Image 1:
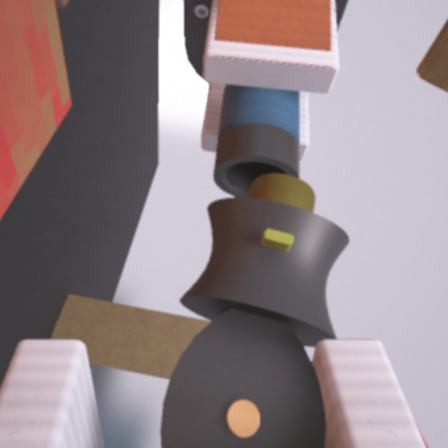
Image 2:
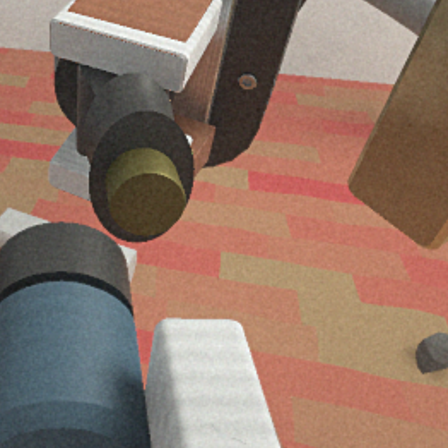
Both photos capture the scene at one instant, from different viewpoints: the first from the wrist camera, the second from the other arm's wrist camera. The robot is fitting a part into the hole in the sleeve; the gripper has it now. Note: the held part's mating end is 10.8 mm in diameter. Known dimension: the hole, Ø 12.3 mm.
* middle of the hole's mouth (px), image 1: (255,180)
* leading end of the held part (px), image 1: (283,190)
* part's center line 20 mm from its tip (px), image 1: (259,307)
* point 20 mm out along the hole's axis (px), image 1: (249,276)
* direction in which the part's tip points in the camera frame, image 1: [0.27, -0.82, 0.51]
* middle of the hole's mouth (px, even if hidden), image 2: (60,271)
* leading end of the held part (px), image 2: (147,205)
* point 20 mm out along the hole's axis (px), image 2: (60,173)
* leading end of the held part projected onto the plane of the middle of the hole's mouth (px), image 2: (157,252)
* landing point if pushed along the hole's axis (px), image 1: (284,147)

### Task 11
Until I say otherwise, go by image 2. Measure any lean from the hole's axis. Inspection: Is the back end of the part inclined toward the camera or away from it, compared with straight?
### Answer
The back end is inclined 9° away from the camera.

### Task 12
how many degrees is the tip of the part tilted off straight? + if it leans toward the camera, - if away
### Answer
+9°

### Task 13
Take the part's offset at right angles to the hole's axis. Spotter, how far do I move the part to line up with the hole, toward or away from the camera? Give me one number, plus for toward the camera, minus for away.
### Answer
-2.0 mm

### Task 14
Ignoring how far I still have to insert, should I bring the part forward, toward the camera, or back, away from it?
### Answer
I should bring it back.

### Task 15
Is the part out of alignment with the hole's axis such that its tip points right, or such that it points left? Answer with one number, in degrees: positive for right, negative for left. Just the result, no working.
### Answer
1

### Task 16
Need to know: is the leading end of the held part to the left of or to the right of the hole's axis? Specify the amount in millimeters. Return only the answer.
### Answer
12.5 mm right

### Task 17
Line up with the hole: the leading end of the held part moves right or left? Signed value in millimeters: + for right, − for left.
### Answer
-12.5

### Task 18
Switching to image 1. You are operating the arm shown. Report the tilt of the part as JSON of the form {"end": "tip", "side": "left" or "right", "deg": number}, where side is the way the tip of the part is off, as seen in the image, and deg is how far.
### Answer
{"end": "tip", "side": "right", "deg": 9}

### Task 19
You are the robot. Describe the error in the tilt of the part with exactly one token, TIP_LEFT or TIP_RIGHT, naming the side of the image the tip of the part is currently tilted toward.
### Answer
TIP_RIGHT
